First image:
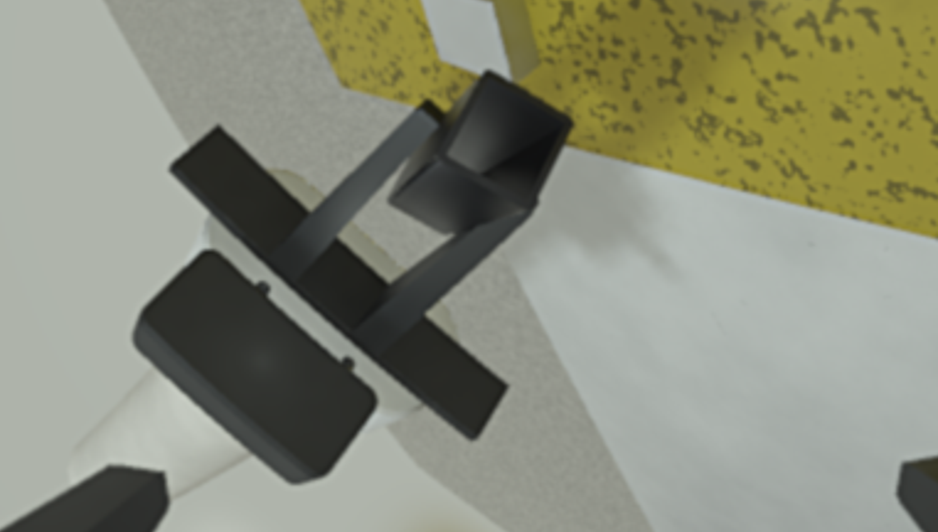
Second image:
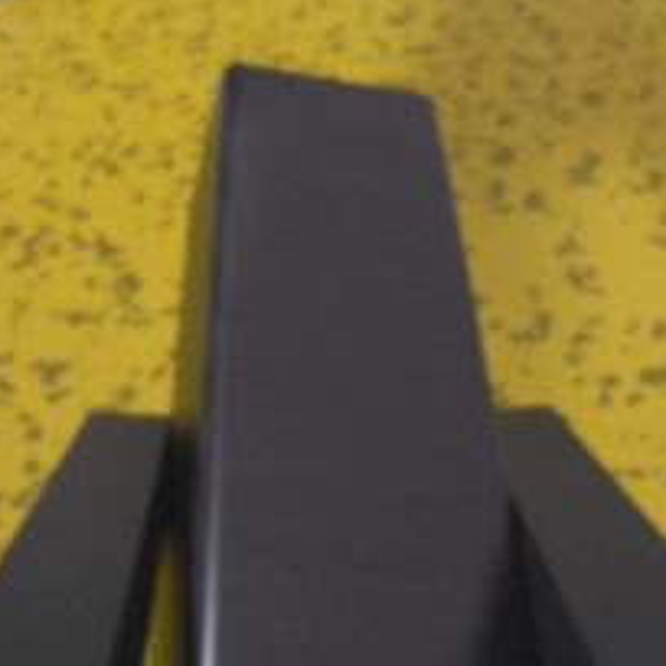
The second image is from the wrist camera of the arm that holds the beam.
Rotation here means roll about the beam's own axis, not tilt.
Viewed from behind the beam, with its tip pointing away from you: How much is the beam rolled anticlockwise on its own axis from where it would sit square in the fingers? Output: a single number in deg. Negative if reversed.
-13
